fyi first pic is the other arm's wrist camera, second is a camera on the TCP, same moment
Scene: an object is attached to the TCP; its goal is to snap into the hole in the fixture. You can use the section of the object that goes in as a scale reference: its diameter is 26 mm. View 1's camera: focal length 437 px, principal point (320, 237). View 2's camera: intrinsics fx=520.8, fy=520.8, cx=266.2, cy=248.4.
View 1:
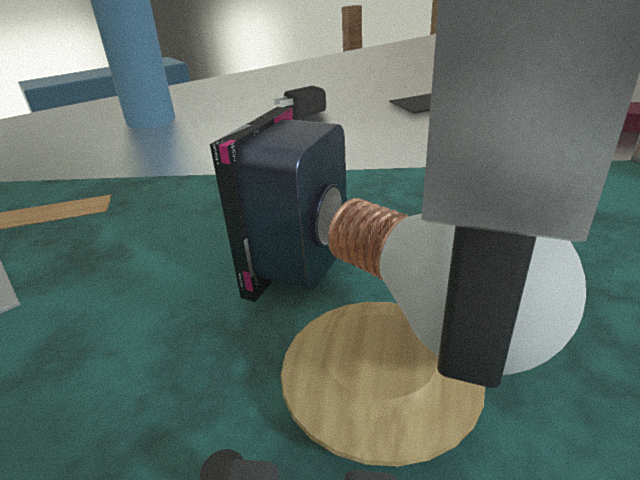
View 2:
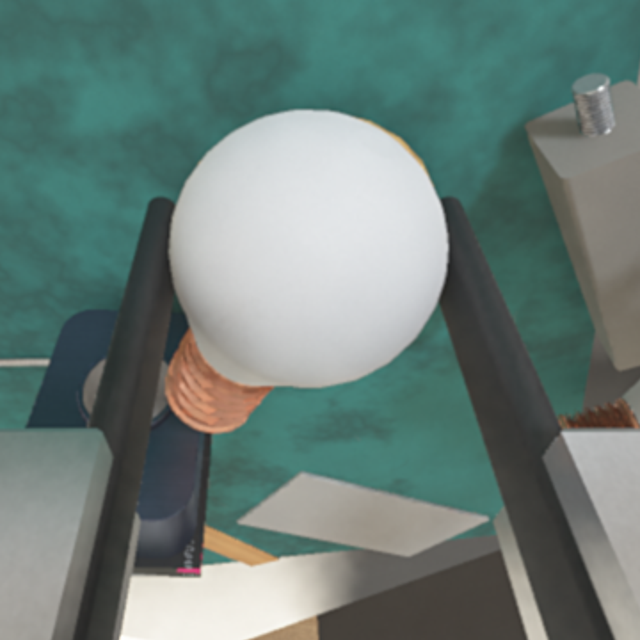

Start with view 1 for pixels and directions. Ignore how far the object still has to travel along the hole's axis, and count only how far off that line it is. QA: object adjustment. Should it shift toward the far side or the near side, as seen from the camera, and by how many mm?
Far side, 28.5 mm

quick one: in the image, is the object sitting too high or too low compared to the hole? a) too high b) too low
b

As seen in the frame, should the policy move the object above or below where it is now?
Above

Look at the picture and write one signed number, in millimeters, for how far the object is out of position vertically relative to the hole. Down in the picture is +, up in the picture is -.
+3.6 mm

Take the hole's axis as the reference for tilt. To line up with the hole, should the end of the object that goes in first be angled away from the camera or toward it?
toward

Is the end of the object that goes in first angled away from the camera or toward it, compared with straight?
away

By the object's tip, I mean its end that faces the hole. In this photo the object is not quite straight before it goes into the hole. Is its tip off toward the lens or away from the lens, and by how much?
Away from the lens, 17°

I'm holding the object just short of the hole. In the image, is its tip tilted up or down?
Up

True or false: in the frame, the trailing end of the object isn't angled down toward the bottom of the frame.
False

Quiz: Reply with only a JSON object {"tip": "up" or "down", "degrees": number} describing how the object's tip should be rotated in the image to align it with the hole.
{"tip": "down", "degrees": 10}
